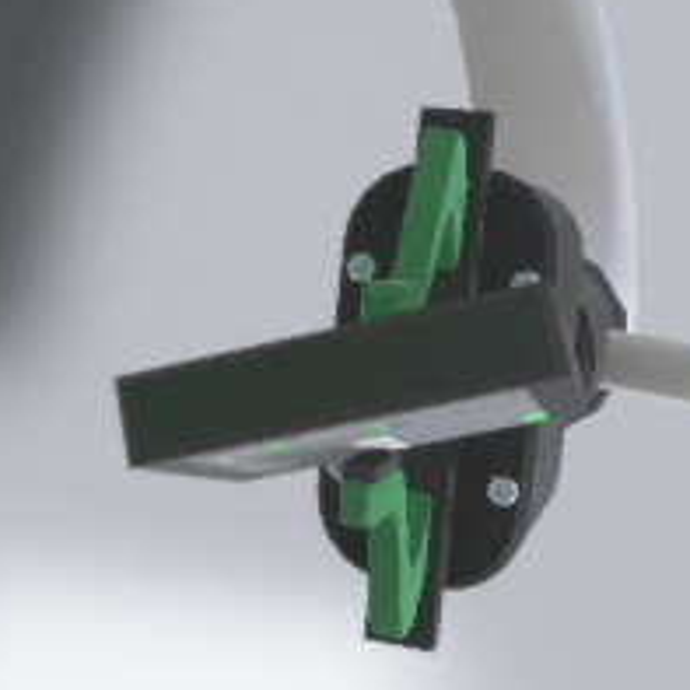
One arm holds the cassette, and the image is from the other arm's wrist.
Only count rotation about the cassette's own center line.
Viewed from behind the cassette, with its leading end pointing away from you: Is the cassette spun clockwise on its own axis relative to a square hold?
Yes

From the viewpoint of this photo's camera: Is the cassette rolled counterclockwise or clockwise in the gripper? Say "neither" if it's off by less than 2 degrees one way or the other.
Counterclockwise

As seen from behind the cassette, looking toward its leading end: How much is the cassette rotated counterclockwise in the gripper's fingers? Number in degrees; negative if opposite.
-20
